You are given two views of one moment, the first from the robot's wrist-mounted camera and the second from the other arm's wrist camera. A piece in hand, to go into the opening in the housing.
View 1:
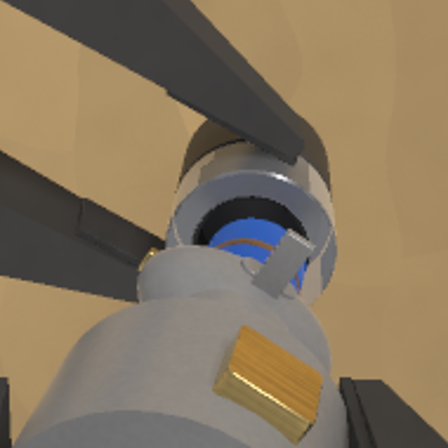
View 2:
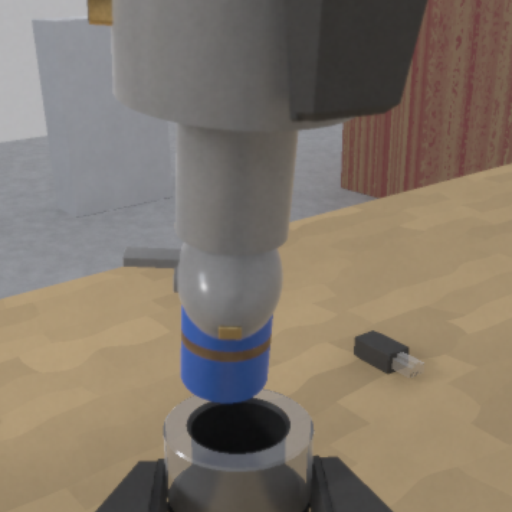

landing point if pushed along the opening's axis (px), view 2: (224, 425)

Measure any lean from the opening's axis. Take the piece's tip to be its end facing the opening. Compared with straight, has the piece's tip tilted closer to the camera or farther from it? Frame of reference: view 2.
Farther from the camera.

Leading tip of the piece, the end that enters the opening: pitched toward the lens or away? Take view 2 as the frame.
Away
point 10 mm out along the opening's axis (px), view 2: (238, 370)

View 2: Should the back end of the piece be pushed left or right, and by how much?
Left, 3°
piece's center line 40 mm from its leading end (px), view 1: (204, 415)
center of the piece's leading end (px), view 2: (223, 377)
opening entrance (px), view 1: (250, 251)
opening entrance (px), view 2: (238, 423)
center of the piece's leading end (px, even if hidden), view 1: (255, 263)
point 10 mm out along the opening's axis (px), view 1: (248, 281)
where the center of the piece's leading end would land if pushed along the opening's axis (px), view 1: (256, 237)
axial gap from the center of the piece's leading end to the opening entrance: 8.9 mm

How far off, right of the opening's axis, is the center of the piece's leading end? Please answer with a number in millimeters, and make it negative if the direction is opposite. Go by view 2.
-2.3

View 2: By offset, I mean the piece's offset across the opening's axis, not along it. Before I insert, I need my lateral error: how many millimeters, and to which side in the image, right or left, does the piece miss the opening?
2.3 mm, left
